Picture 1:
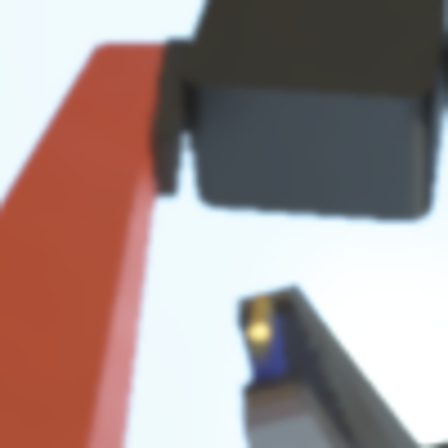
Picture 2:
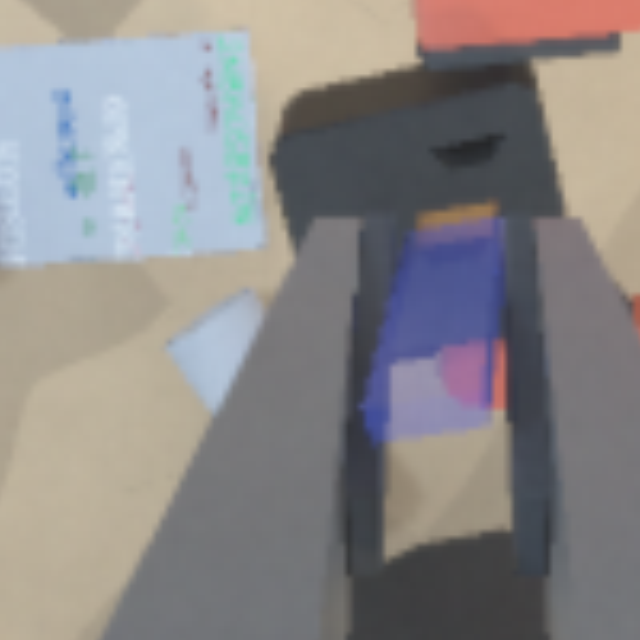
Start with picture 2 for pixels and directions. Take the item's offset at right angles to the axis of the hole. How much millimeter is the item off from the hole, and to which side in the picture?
1 mm to the left
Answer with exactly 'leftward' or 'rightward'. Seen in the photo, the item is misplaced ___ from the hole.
leftward
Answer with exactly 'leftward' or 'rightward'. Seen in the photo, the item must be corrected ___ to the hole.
rightward
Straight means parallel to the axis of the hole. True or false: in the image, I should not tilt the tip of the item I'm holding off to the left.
False
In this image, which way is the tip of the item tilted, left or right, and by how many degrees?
Right, 4 degrees
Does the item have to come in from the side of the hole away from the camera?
No
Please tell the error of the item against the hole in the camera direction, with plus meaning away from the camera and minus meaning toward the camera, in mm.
-1 mm
